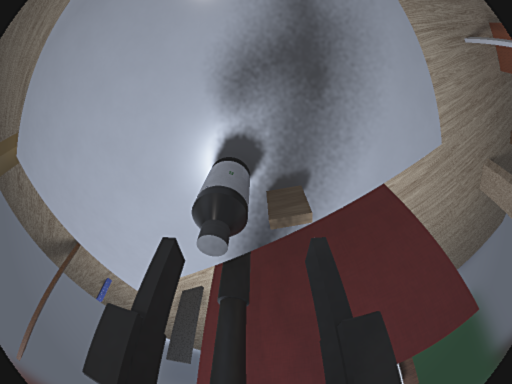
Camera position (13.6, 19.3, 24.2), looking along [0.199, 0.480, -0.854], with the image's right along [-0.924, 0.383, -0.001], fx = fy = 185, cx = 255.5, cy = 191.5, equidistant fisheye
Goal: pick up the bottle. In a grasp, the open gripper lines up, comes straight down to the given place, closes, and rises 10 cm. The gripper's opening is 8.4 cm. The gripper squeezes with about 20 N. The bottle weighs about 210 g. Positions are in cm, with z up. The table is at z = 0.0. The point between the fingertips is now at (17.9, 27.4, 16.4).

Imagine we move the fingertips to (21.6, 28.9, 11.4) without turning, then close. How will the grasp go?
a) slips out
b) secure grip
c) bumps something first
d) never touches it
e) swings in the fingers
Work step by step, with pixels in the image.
Open fingertips: (176, 228) and (260, 229)
Their height above the table: 11.4 cm
Way in: clear.
The fingers overlap it by 2.2 cm from their tips.
Width at the pads: 2.7 cm
Once gripped, the pads press on it head-on.
Weight: about 210 g
Center of mass: (224, 196), 0.0 cm horizontally from the middle of where it's gripped
The pads can hold that.
Answer: b

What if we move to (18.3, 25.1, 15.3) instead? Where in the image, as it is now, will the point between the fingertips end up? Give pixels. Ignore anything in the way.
(221, 216)

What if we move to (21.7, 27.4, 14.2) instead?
(201, 240)

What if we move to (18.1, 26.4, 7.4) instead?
(241, 175)

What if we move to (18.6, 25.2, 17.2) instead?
(213, 241)

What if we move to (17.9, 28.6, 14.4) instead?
(250, 240)

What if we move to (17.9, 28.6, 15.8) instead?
(250, 254)

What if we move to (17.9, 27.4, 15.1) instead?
(243, 237)

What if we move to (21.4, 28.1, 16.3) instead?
(203, 265)
